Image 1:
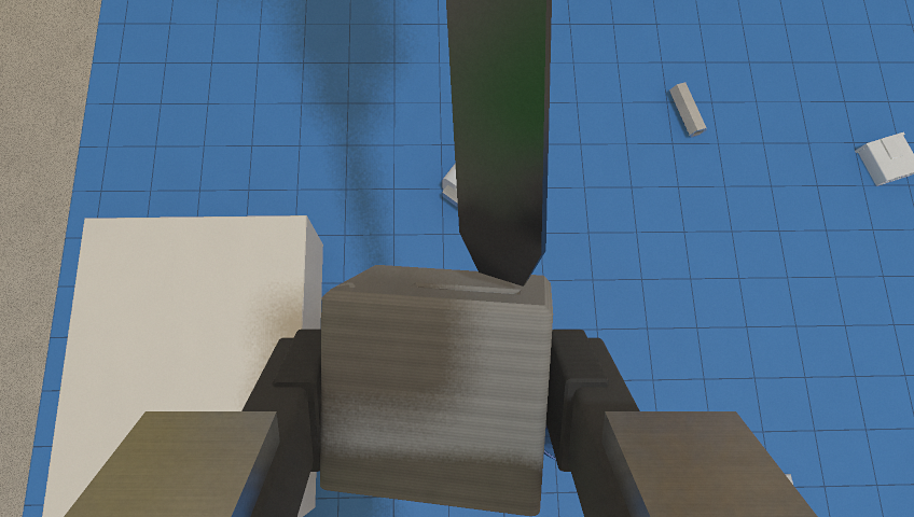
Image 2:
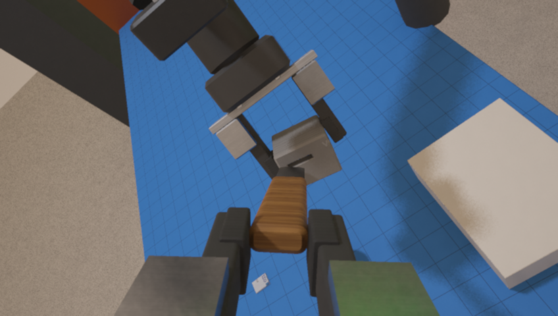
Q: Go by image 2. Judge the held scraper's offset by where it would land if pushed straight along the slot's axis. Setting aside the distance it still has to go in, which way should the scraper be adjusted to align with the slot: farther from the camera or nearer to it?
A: Nearer
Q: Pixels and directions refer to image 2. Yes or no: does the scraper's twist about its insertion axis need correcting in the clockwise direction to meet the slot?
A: No
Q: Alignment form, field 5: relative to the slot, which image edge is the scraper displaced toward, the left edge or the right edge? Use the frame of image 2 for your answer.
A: Left edge
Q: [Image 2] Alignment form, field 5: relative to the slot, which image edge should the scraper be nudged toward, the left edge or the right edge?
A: Right edge
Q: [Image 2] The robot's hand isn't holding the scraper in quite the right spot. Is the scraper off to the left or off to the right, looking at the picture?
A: It's off to the left.
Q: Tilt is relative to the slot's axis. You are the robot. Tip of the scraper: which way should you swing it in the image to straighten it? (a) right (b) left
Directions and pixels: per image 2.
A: b
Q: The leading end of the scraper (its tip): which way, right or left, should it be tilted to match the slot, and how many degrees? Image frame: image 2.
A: Left, 3°
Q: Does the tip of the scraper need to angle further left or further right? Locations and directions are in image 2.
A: Further left
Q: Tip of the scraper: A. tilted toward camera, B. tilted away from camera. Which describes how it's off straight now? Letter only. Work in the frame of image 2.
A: B
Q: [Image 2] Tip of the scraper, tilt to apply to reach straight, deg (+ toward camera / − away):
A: 22°
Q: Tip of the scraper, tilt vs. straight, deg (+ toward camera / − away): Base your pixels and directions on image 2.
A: -22°
